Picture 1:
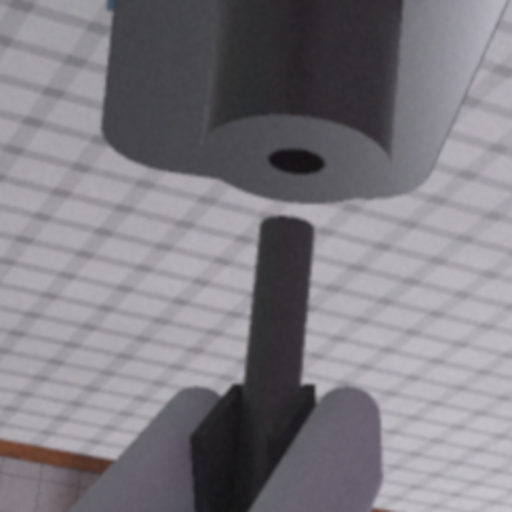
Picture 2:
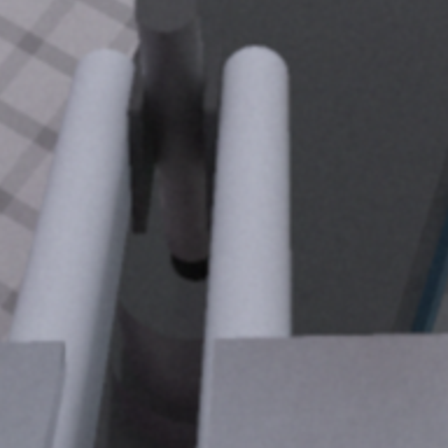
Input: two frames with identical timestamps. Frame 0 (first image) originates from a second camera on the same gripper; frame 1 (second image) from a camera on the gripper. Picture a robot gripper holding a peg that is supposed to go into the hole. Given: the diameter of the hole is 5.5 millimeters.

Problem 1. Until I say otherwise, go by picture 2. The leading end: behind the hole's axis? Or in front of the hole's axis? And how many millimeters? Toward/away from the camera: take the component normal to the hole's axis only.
1 mm in front
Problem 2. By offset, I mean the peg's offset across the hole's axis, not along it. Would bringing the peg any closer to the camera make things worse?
Yes
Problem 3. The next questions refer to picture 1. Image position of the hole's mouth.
[296, 161]
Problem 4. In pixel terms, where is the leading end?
[287, 227]
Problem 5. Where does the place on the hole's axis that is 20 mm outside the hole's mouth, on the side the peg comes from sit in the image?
[278, 353]
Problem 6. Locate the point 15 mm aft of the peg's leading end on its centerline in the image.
[273, 375]
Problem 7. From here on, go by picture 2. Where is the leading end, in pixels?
[192, 237]
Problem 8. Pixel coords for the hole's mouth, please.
[196, 257]
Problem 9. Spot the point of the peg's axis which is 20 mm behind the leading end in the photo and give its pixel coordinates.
[181, 143]
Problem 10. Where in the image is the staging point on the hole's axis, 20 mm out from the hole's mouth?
[186, 168]
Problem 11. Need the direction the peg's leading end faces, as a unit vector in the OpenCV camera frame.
[0.00, 0.52, 0.85]
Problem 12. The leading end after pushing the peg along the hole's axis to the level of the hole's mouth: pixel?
[196, 269]
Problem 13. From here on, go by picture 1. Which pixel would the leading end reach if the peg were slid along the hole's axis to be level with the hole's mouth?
[294, 154]
